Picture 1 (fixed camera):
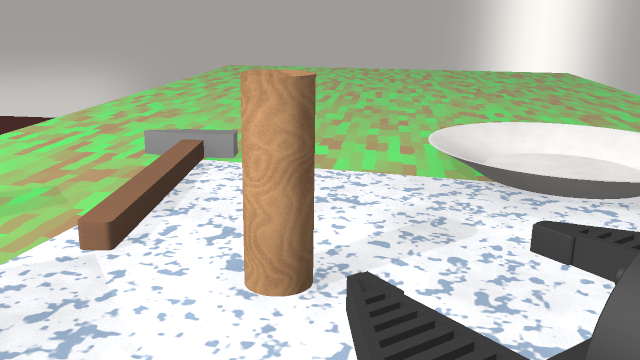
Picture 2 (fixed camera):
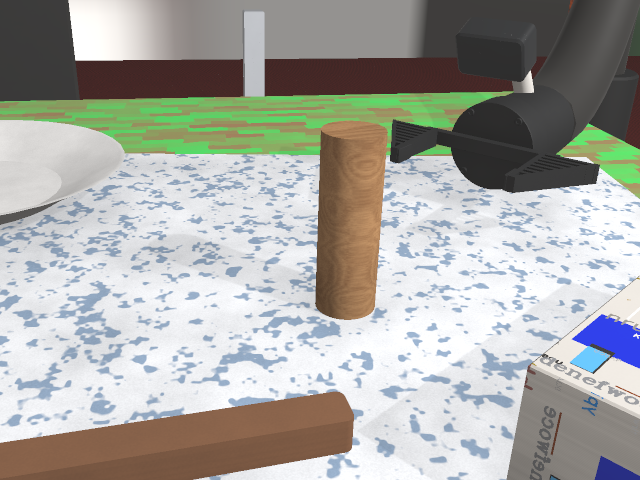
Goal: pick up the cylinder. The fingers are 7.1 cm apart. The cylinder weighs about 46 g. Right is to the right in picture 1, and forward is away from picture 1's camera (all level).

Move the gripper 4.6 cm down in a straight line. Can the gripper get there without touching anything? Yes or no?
No
